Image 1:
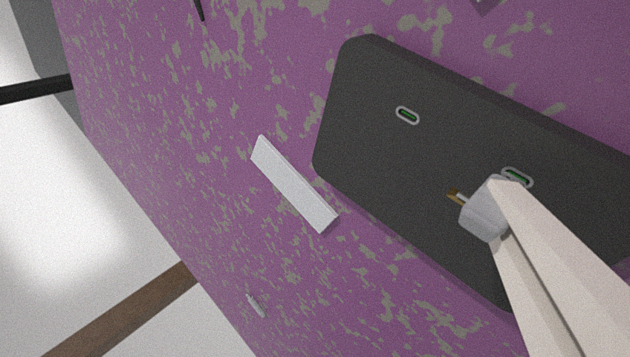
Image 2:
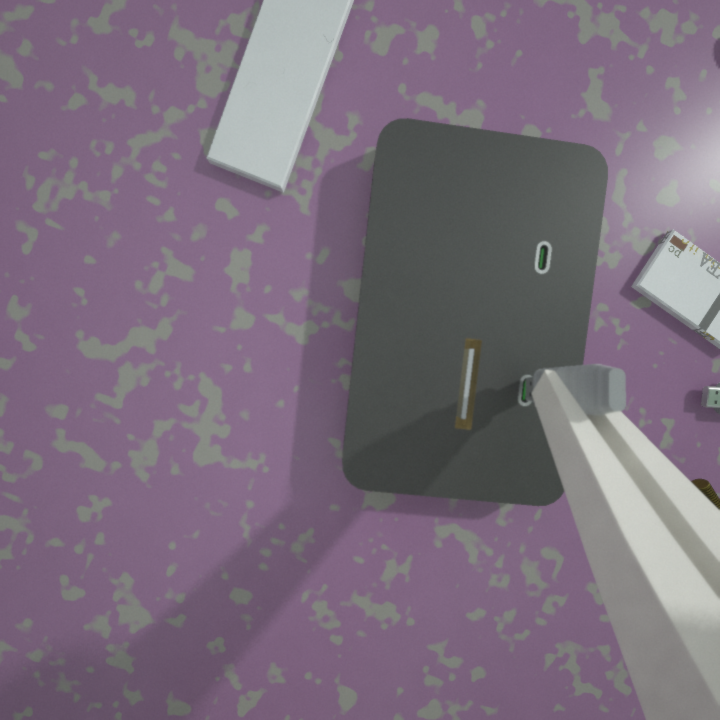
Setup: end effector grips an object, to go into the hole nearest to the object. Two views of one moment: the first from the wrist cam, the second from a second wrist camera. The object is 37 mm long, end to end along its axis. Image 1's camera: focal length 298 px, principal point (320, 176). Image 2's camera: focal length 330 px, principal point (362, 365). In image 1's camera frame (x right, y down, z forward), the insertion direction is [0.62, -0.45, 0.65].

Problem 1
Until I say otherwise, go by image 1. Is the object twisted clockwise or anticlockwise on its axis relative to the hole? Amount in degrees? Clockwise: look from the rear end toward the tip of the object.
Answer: anticlockwise, 4°
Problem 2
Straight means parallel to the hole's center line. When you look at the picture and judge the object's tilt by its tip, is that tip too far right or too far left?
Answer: The tip is too far right.
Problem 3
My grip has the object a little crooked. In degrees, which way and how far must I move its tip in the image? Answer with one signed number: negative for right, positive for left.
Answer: 6°
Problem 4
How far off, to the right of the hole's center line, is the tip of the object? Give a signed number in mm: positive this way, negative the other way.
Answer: -0.7
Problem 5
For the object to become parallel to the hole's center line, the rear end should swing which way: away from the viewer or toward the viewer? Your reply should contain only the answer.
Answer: away
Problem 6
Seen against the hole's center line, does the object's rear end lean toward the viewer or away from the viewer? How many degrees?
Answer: toward, 2°
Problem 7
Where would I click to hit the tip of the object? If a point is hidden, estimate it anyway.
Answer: (513, 179)
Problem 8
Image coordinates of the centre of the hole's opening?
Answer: (516, 177)
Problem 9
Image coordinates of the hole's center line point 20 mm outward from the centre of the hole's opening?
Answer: (504, 205)
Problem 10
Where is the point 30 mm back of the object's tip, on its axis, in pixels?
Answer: (483, 217)
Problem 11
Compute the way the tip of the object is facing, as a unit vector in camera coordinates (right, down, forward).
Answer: [0.69, -0.38, 0.61]
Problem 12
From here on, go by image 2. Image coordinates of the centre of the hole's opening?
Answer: (526, 390)
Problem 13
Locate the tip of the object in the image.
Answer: (528, 389)
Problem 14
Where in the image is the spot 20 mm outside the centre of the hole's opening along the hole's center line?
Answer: (563, 398)
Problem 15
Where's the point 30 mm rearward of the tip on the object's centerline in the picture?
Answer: (595, 389)
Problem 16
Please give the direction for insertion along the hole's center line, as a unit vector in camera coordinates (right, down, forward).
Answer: [-0.05, -0.04, 1.00]
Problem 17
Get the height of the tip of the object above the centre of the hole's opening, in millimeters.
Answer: 1.8 mm
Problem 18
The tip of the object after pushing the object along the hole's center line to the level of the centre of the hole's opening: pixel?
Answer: (525, 388)
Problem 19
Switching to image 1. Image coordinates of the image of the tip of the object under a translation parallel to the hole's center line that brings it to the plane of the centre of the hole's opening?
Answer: (514, 176)
